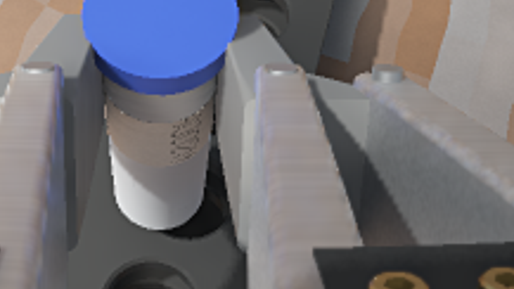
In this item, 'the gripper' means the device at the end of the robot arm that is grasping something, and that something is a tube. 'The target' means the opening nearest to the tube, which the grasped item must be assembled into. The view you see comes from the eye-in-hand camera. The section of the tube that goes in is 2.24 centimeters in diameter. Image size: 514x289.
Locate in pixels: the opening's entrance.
(188, 195)

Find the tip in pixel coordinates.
(159, 189)

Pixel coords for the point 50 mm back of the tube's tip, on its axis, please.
(159, 89)

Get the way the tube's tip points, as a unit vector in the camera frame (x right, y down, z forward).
[0.02, 0.50, 0.87]

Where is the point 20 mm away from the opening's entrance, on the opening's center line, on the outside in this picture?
(191, 162)

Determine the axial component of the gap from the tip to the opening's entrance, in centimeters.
0.7 cm

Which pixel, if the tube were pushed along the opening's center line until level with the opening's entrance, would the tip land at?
(159, 199)

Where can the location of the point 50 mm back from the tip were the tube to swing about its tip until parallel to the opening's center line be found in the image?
(159, 89)

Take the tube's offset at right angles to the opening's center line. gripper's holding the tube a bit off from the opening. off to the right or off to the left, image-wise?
to the left

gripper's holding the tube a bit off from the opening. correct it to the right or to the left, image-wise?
to the right

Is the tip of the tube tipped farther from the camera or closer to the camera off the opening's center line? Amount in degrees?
0.0°

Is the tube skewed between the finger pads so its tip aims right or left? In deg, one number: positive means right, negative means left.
0.0

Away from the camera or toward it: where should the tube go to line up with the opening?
Away from it

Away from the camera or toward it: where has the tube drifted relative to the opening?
Toward it
